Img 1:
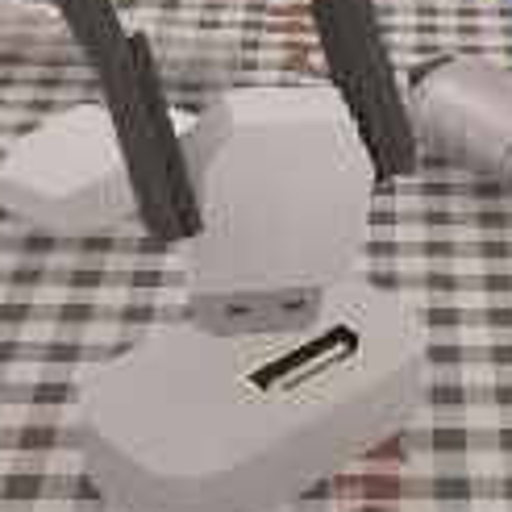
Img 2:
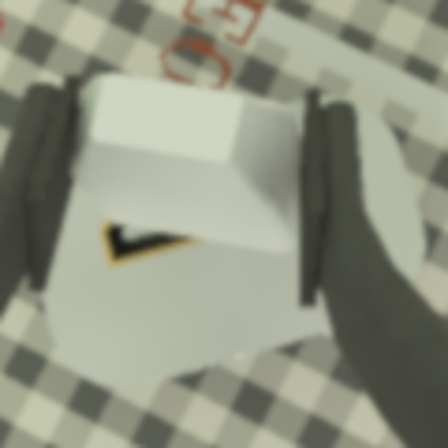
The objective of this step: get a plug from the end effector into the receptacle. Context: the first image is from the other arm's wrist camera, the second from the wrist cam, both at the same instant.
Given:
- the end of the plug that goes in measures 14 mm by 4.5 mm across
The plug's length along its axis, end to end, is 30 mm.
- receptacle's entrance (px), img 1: (309, 360)
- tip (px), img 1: (257, 320)
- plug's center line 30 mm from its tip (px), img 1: (287, 106)
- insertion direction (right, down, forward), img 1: [-0.05, 0.85, 0.53]
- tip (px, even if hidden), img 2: (224, 218)
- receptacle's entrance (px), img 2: (174, 217)
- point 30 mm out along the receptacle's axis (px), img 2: (129, 185)
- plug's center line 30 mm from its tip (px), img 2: (166, 118)
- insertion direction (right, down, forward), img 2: [0.06, 0.14, 0.99]
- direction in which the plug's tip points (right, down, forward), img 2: [0.13, 0.31, 0.94]
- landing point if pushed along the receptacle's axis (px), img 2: (230, 224)
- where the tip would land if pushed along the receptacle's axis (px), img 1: (259, 371)

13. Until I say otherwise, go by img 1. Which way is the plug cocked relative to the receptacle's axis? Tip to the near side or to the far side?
far side

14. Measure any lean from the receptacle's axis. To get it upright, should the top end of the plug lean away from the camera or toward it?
away

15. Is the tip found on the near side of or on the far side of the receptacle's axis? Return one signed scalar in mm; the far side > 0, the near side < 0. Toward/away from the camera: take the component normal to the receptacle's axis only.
-2

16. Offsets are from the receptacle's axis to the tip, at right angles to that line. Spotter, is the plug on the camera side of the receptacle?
Yes

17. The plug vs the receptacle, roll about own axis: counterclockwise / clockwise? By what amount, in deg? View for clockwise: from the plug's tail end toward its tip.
clockwise, 28°

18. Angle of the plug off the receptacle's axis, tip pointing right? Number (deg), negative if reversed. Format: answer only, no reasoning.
-7

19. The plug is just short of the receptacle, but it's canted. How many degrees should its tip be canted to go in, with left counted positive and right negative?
-7°

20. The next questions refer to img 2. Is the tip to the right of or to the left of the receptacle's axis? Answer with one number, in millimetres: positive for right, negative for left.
6
